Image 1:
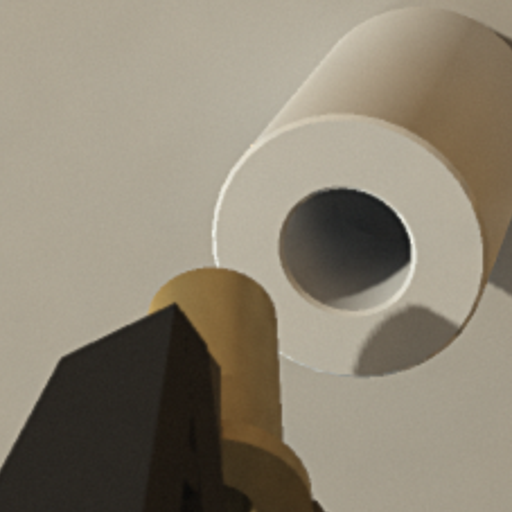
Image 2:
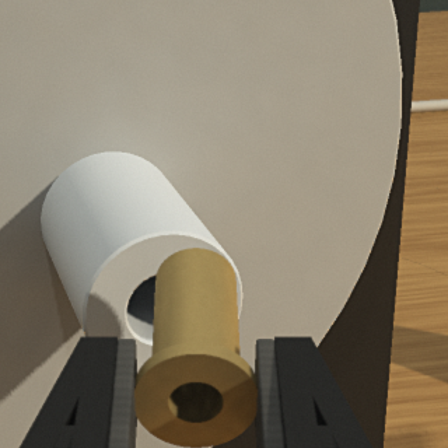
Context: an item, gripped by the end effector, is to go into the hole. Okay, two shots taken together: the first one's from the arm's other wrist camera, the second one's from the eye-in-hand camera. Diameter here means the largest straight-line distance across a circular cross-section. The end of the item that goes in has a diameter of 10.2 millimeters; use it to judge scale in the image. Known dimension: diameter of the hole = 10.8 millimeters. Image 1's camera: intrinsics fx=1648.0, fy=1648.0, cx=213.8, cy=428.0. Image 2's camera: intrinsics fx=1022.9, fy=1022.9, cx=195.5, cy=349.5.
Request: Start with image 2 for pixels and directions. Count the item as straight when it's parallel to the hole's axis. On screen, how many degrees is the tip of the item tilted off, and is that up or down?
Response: 10°, up

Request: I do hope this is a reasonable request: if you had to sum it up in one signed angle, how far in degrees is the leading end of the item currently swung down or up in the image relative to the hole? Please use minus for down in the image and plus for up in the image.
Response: +10°

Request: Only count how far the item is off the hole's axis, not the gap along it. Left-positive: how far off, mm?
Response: -1.4 mm

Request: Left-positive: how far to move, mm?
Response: 1.4 mm

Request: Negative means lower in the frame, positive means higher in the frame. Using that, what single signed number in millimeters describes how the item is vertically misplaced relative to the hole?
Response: +8.8 mm

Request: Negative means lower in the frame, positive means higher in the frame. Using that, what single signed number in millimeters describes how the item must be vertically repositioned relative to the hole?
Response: -8.8 mm

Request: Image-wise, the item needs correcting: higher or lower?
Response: Lower

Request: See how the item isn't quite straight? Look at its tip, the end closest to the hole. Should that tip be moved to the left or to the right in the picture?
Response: Left

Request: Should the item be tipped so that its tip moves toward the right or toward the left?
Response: Its tip should move toward the left.

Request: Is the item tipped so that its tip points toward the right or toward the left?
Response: Its tip points toward the right.
